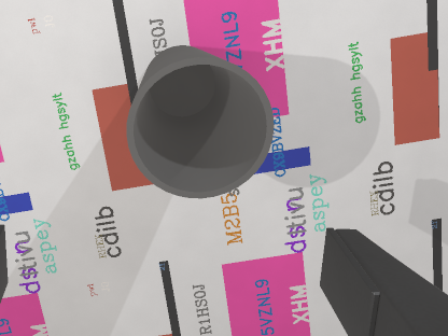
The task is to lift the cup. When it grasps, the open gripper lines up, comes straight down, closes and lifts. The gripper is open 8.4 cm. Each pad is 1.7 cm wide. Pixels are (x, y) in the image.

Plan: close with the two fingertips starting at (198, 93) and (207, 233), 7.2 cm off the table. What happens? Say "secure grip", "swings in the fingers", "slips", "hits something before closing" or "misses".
secure grip
